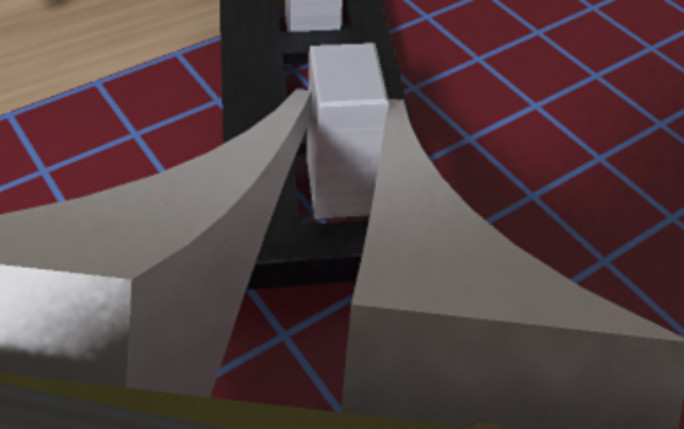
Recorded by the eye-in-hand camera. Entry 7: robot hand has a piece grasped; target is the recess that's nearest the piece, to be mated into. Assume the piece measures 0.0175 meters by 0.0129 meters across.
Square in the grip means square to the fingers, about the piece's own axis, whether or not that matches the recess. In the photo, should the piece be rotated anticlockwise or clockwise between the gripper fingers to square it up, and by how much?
It should be rotated 13° clockwise between the fingers.
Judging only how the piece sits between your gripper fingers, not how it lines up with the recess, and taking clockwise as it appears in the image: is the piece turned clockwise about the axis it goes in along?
No
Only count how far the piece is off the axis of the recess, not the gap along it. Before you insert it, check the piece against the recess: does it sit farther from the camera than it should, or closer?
Closer
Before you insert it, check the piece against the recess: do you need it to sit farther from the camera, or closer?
Farther
